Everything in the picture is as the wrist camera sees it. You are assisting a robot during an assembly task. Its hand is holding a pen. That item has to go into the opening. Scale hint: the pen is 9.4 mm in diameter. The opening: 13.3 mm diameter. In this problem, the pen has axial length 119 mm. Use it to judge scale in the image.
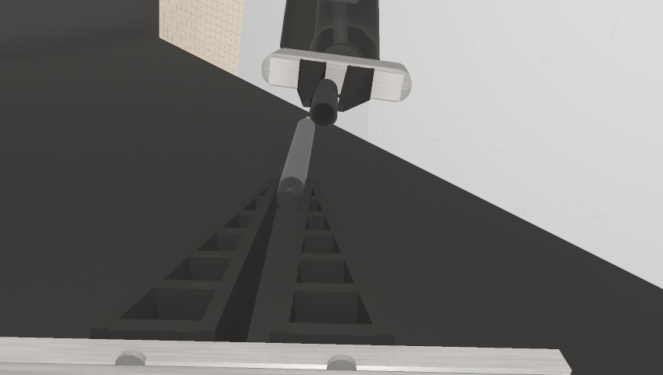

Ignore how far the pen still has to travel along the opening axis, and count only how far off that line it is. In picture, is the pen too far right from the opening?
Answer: No
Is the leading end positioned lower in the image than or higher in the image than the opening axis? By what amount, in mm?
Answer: lower, 0.2 mm
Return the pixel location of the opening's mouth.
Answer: (323, 114)
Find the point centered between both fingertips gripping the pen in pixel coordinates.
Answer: (293, 183)
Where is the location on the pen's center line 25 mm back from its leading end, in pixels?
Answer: (305, 128)
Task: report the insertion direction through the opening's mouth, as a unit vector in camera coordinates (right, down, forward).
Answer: [0.01, -0.37, 0.93]
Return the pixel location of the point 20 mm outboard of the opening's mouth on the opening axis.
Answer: (322, 123)
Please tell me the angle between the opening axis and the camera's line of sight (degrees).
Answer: 13.4 degrees
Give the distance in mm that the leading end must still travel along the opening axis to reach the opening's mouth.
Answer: Unclear when looking along the axis: probably 0 to 29 mm. A side view would help.
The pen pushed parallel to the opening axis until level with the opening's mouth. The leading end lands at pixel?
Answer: (308, 114)
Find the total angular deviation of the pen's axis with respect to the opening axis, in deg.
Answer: 0.0 degrees
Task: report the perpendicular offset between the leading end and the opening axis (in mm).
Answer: 8.1 mm
